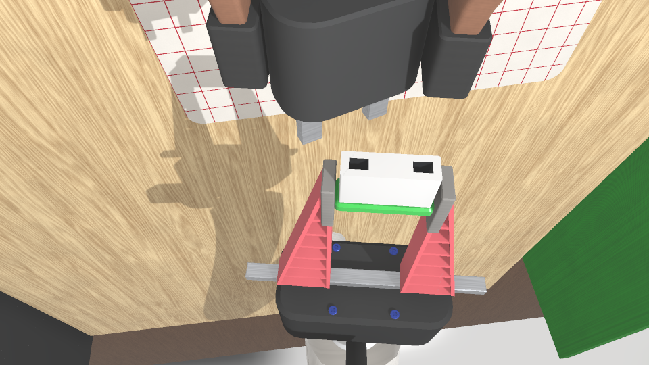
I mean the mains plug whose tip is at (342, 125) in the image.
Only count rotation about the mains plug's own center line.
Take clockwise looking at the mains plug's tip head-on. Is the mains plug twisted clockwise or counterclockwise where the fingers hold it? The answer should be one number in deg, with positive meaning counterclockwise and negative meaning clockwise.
-30

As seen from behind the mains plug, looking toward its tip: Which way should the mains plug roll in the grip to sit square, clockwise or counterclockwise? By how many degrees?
clockwise, 30°

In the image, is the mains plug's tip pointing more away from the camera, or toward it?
away

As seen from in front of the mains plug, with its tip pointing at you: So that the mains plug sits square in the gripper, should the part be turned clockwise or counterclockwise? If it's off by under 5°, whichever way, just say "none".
counterclockwise

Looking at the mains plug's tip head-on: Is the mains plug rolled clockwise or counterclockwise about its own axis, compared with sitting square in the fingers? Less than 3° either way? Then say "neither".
clockwise
